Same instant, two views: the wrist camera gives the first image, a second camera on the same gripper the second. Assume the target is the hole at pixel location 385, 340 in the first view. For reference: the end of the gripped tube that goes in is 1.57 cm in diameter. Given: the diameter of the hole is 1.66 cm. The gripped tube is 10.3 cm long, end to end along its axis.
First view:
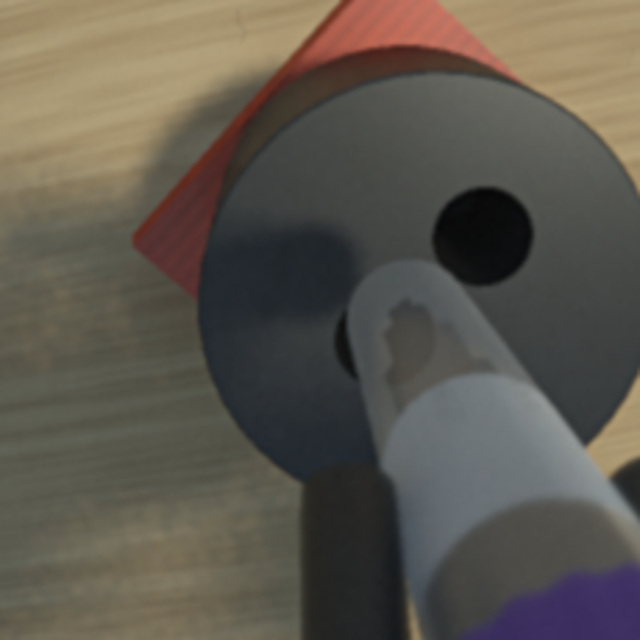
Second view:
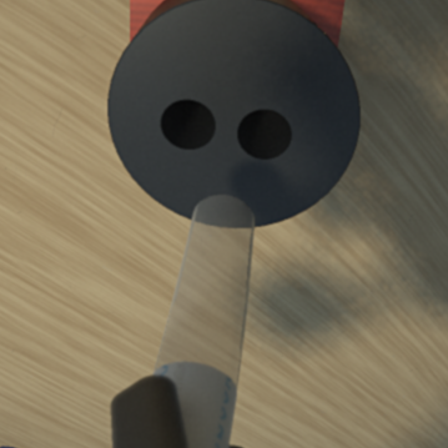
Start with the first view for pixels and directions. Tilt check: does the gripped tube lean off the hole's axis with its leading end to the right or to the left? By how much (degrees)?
Left, 2 degrees
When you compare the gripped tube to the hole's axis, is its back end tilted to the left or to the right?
Right
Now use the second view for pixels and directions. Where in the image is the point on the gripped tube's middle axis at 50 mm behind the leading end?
(194, 384)
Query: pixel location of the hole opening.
(264, 134)
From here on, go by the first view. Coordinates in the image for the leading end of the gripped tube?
(407, 318)
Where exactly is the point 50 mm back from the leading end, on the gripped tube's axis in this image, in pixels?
(474, 459)
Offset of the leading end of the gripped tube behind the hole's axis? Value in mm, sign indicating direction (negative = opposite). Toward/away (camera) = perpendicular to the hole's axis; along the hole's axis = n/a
-14
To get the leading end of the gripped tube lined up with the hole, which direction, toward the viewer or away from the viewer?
Away
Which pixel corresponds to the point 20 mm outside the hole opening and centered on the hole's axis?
(397, 388)
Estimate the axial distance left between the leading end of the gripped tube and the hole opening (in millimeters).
33 mm
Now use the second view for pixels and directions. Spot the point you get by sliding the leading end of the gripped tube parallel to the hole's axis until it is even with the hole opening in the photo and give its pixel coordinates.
(224, 160)
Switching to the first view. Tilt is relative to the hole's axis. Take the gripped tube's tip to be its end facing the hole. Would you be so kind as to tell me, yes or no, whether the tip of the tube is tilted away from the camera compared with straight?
Yes
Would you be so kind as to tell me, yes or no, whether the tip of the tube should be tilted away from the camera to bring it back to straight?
No
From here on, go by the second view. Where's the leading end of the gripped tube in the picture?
(223, 218)
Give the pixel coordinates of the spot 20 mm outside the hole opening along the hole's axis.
(269, 165)
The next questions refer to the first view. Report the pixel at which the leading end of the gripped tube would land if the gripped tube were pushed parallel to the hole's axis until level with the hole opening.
(384, 250)
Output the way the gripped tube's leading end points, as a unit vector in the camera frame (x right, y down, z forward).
[0.00, -0.15, 0.99]
